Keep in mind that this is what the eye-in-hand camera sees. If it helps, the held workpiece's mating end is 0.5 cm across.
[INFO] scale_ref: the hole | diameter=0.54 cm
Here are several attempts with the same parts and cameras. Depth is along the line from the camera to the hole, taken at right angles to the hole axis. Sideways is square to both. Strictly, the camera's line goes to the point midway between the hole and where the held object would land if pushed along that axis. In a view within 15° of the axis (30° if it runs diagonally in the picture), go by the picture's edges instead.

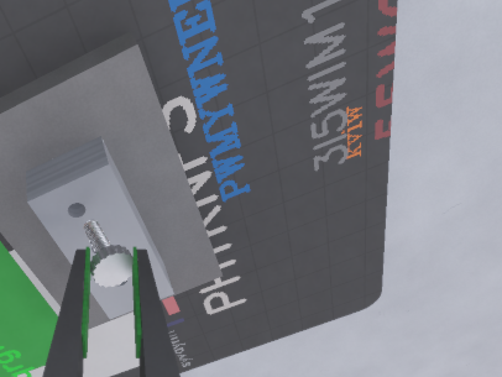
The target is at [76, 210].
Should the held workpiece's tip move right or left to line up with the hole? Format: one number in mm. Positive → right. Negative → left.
-3.4

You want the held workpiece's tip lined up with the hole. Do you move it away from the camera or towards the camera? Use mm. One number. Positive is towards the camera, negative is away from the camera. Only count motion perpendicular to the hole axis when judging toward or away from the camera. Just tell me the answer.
2.2

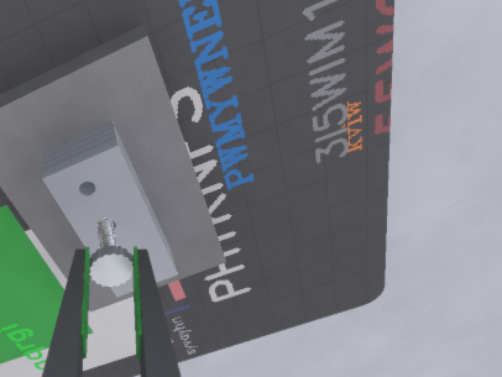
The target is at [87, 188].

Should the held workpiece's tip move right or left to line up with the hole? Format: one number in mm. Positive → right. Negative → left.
-4.0

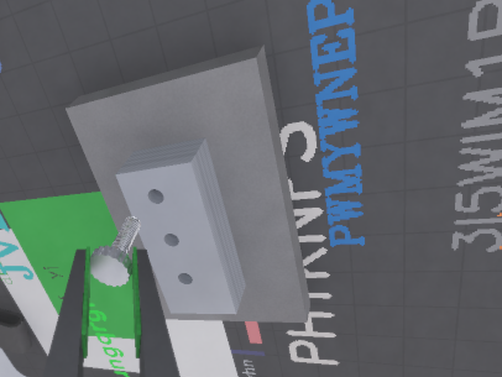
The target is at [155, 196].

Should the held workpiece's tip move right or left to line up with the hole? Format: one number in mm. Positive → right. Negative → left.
1.5

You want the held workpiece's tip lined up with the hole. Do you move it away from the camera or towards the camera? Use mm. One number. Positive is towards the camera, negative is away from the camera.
-2.3

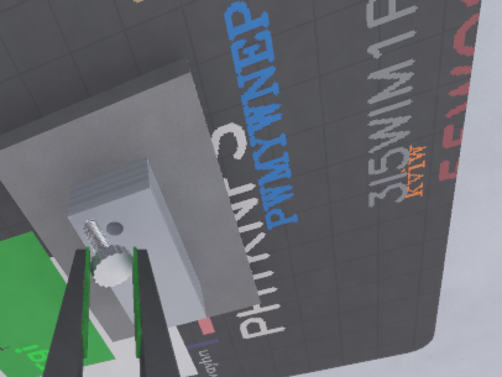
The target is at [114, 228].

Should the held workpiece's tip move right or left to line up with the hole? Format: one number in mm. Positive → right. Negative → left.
7.5

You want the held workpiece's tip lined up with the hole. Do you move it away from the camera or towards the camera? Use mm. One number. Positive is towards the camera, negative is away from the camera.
-3.6

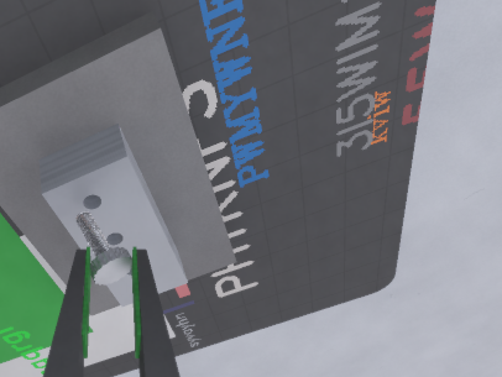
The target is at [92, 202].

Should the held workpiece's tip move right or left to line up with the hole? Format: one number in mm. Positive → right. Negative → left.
3.3

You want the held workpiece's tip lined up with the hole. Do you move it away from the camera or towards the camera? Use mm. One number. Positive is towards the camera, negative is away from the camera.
1.5

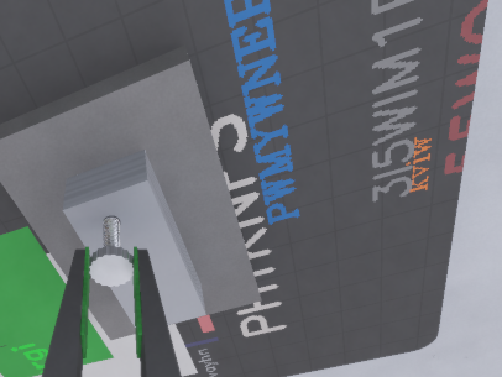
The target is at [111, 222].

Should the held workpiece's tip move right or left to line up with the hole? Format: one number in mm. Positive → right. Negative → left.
0.0

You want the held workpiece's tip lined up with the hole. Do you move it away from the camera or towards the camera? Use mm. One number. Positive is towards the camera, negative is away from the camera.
0.0
